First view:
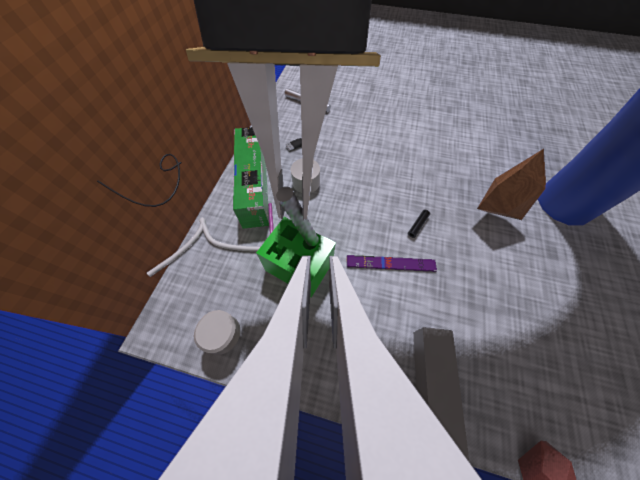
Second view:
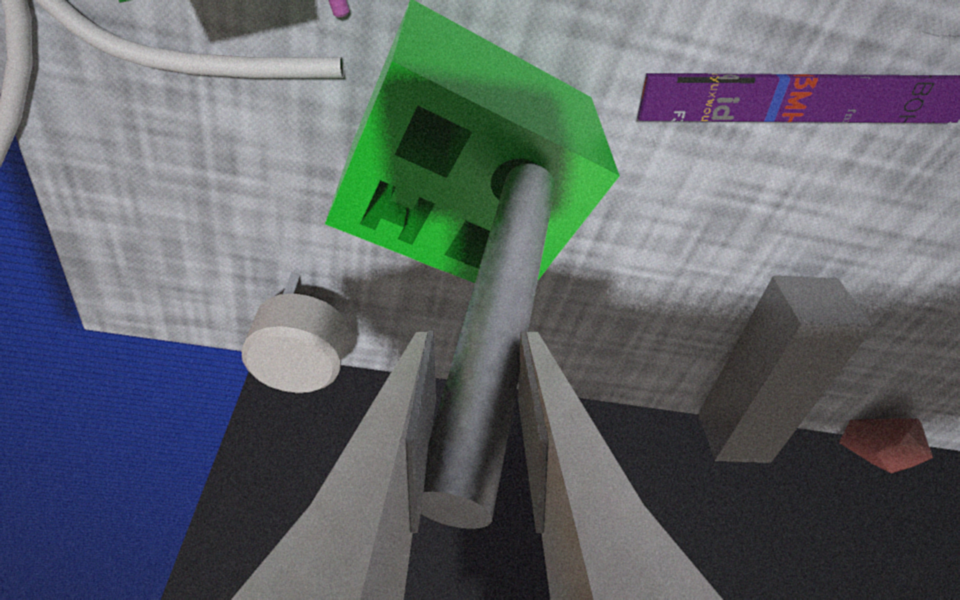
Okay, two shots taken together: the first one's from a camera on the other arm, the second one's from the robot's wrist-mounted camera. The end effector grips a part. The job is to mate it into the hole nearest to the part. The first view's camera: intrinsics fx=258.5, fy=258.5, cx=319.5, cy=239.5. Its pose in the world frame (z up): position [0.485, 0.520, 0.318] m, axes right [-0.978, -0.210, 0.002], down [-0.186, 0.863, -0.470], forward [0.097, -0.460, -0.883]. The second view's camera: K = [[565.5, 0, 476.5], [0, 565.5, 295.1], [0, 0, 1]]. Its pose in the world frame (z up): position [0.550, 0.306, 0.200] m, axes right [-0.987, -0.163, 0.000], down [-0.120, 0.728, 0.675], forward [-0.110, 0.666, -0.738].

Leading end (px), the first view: [312, 240]
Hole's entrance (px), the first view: [309, 243]
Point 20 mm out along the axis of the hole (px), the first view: [309, 234]
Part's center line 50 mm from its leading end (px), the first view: [300, 220]
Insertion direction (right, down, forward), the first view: [0.00, 0.47, 0.88]
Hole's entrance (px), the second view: [517, 183]
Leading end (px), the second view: [529, 185]
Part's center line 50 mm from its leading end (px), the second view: [498, 316]
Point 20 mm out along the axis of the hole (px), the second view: [521, 222]
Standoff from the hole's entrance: 4.4 mm
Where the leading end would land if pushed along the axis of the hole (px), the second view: [528, 177]
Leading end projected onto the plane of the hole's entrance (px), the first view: [312, 242]

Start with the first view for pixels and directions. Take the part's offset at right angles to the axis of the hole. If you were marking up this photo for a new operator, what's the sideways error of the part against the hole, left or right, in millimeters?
Right, 3.3 mm

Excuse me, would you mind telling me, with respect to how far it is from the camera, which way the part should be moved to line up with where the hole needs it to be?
Nearer the camera

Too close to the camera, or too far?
Too far.

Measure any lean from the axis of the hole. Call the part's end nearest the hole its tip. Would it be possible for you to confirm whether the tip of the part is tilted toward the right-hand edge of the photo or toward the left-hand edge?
It is tilted toward the right-hand edge.

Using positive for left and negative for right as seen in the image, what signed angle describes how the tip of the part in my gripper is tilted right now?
-12.4°

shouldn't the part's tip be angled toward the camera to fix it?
yes
